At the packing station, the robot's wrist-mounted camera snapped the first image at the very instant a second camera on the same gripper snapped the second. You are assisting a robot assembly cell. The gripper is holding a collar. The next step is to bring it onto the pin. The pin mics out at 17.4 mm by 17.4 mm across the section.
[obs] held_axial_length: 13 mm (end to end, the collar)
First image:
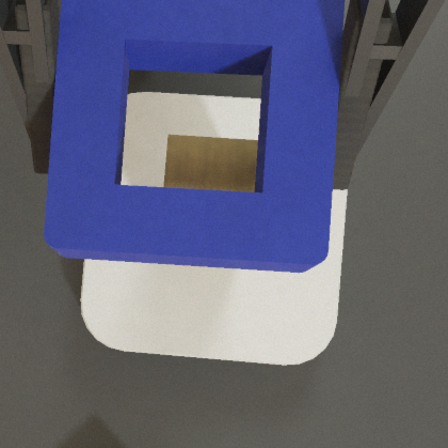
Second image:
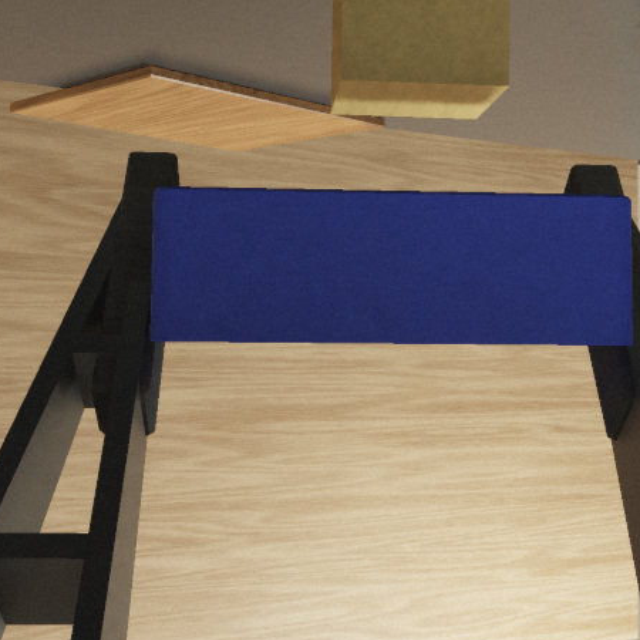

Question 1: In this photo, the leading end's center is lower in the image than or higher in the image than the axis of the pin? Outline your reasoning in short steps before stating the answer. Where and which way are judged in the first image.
Leading end at (190,138), pin at (212,185)
Gap along the axis ≈ 13.5 mm
Pushed straight on, it lands at (189,157)
Its miss has a component of 28.2 px toward the top of the picture
Scale that way ≈ 5.52 px/mm
Offset = 28.2 / 5.52 = 5.1 mm
Final answer: higher

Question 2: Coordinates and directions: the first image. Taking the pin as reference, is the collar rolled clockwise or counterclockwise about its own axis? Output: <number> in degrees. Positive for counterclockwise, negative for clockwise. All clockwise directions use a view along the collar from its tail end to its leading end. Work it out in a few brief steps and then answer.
Across its leading end, its midline runs from (64,131) to (320,145)
Matched to the pin, that would run from (64,130) to (320,146)
So it's rolled about 1° counterclockwise
Final answer: 1
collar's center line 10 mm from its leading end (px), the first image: (192,121)
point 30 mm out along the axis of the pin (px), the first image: (221,143)
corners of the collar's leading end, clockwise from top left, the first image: (73,7), (328,17), (311,273), (55,257)
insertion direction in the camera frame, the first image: [0.09, 0.03, 1.00]
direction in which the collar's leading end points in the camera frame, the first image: [0.08, 0.04, 1.00]
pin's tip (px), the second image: (413,101)
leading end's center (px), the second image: (376,216)
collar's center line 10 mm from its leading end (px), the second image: (375,312)
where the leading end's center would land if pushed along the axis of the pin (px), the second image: (378,90)

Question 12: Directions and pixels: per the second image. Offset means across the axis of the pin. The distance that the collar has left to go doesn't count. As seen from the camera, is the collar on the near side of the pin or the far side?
near
